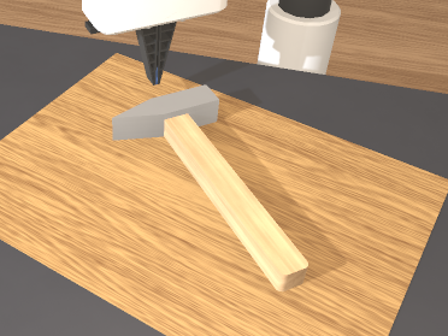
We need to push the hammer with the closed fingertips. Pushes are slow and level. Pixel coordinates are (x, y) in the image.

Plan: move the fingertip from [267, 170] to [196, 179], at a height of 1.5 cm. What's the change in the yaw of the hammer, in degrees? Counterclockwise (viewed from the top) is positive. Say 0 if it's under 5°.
-23

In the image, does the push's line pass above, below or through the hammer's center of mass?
Below it
